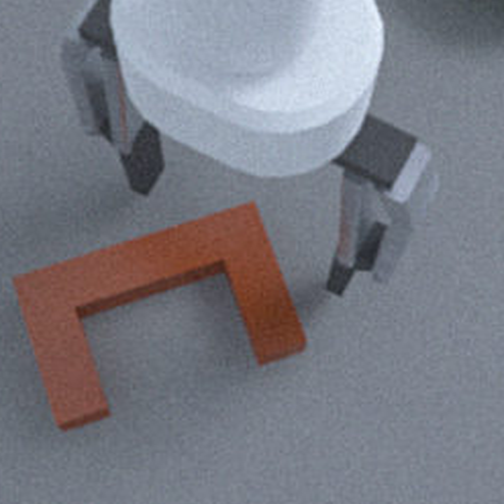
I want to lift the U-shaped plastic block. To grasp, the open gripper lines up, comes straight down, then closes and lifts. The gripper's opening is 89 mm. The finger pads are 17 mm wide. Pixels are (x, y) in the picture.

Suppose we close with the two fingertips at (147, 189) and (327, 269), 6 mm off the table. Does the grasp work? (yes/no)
no
